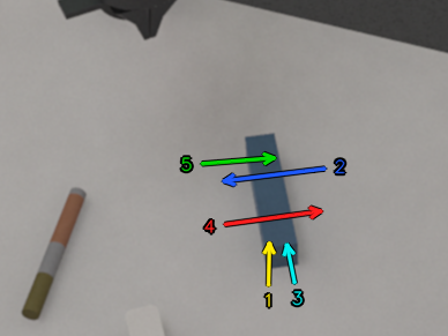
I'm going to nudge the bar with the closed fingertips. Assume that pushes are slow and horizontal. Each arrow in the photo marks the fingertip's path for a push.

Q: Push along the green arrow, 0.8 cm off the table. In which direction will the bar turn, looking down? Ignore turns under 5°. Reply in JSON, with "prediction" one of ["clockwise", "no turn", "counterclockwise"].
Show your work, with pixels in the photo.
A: The push goes from (202, 163) to (273, 157).
In the photo, it goes mostly right.
The center of mass is at (270, 198). Projected to the push's height, it's at (270, 203).
The push's line passes above the center of mass.
Pushing right, above the center of mass, turns it clockwise.
Answer: {"prediction": "clockwise"}
